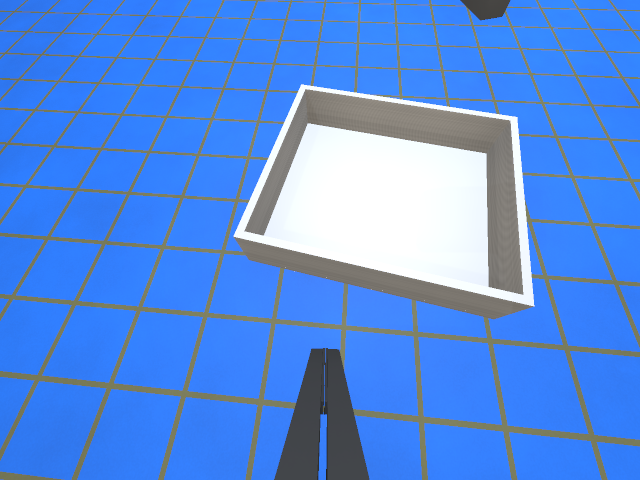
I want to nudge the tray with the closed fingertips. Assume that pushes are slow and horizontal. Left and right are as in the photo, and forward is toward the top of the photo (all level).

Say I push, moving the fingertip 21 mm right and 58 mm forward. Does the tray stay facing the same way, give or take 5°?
Yes.

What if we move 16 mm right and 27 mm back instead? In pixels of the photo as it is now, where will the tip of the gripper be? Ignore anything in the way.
[363, 421]
